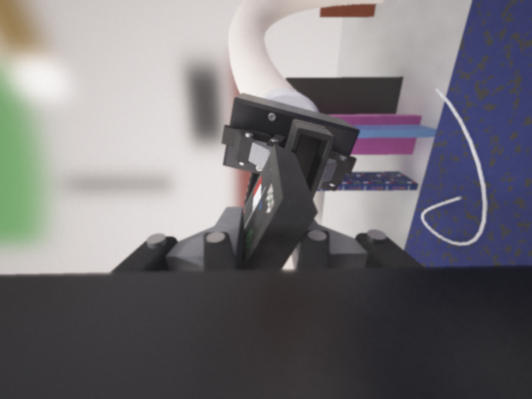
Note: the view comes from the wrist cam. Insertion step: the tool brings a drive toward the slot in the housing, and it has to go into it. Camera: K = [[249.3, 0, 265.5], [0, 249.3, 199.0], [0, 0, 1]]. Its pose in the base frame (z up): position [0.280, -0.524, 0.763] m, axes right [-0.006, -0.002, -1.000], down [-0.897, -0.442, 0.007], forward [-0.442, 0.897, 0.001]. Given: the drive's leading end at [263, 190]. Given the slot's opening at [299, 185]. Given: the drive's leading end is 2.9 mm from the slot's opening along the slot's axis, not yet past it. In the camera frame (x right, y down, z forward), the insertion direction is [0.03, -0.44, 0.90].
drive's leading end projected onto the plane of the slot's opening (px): [263, 188]
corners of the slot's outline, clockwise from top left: [301, 135], [328, 141], [297, 227], [274, 222]
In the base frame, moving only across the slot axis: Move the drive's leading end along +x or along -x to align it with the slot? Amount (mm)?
1.4 mm +x
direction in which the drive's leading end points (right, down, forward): [-0.01, -0.45, 0.89]
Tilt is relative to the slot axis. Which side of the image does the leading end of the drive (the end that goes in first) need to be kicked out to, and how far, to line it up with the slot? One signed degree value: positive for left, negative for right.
-2°
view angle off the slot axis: 24°
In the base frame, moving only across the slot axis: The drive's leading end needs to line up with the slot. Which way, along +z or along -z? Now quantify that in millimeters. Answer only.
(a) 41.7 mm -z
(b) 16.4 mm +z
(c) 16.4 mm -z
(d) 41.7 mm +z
c
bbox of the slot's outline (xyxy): [274, 135, 328, 227]
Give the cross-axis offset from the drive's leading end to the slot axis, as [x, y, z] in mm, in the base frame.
[1.4, -0.5, -16.4]
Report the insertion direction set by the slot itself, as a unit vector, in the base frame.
[0.00, 1.00, -0.03]
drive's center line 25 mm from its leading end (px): [263, 219]
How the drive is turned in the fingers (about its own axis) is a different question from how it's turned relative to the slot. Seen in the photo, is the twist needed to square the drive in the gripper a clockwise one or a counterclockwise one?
It's a counterclockwise twist.
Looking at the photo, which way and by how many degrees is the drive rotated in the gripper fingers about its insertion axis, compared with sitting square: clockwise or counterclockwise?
clockwise, 26°
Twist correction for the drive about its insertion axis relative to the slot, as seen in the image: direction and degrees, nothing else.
counterclockwise 11°
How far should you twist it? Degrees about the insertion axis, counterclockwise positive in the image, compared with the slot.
+11
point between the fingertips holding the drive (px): [266, 220]
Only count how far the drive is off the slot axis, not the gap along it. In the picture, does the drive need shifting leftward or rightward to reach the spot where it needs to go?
It needs shifting rightward.
